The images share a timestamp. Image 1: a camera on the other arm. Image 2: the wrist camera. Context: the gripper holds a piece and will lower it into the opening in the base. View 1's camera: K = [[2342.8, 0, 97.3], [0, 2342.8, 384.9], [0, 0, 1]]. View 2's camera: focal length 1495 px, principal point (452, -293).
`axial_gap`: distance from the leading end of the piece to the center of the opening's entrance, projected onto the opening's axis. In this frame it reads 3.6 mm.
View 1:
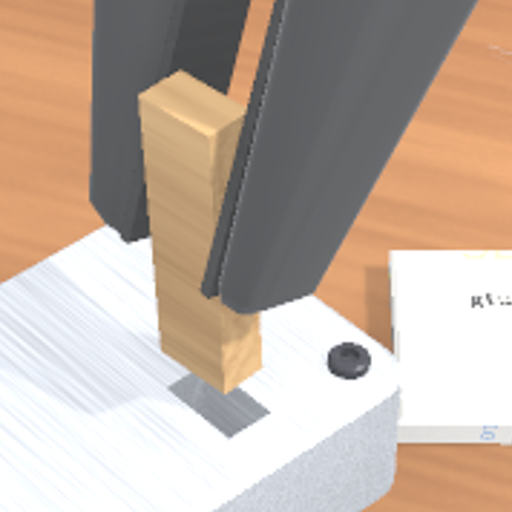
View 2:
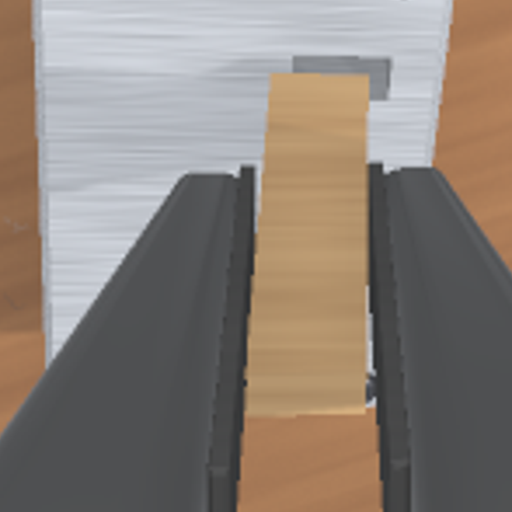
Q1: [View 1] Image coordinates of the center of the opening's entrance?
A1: (218, 400)
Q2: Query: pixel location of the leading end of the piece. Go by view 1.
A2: (211, 359)
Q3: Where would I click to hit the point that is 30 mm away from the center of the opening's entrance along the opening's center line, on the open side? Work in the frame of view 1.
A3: (216, 175)
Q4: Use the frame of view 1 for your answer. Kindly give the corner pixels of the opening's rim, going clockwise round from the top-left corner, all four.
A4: (165, 388), (207, 362), (271, 412), (229, 439)
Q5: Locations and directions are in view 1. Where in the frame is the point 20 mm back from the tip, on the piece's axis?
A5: (201, 211)
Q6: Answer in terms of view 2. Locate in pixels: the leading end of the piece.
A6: (319, 94)
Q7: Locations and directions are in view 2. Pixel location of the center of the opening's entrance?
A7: (341, 78)
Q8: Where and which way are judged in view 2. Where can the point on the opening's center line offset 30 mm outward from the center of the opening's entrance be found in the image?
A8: (345, 324)
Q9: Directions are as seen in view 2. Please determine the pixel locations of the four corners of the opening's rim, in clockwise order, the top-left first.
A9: (293, 54), (392, 57), (387, 100), (290, 98)
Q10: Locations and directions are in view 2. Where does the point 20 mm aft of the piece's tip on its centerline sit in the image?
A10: (312, 258)
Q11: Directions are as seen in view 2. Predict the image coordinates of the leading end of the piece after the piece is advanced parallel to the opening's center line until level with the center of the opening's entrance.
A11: (319, 69)
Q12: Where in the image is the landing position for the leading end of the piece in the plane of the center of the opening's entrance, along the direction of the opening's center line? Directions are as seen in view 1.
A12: (211, 384)
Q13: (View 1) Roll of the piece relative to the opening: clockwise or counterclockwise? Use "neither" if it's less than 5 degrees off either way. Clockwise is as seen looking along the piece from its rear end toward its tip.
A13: neither
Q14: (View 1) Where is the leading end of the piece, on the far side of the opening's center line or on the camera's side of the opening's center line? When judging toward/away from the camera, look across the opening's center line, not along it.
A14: far side
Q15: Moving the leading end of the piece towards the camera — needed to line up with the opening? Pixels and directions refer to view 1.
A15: yes
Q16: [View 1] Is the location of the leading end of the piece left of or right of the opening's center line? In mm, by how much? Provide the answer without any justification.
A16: 0.7 mm left
